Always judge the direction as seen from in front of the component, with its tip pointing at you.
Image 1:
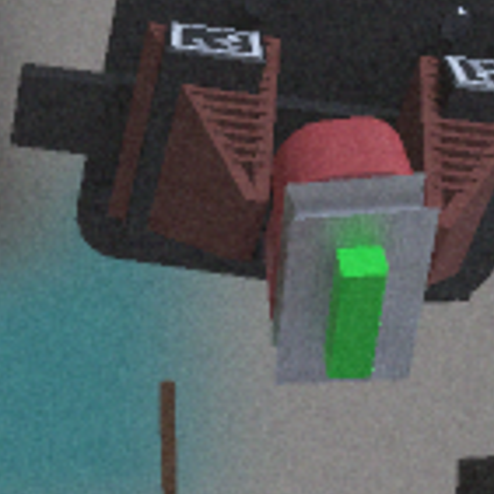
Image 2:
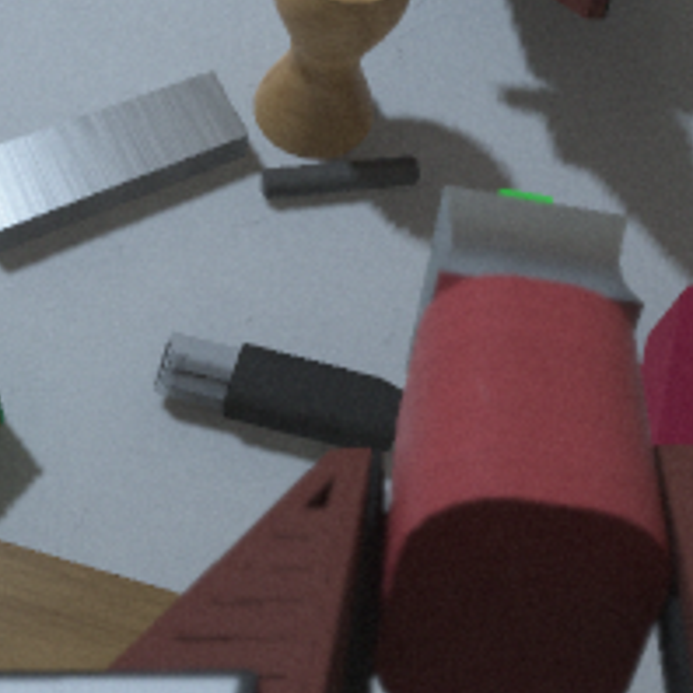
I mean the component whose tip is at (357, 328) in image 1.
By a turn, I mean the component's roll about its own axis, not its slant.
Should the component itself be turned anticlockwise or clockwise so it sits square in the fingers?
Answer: Clockwise
